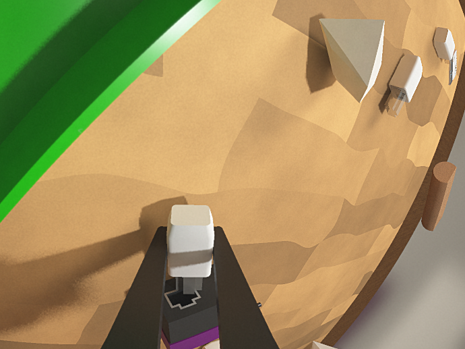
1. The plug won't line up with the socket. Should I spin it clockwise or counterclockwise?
Spin it 26° counterclockwise.

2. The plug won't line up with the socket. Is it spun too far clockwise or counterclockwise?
It's spun 26° too far clockwise.

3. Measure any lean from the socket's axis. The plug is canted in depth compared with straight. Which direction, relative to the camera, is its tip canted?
Away from the camera

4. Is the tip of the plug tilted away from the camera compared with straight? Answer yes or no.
yes

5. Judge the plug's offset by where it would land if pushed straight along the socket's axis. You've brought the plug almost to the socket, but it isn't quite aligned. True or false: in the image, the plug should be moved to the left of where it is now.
True

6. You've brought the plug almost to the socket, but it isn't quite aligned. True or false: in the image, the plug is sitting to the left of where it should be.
False

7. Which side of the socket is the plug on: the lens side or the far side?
the far side

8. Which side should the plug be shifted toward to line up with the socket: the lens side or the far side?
the lens side
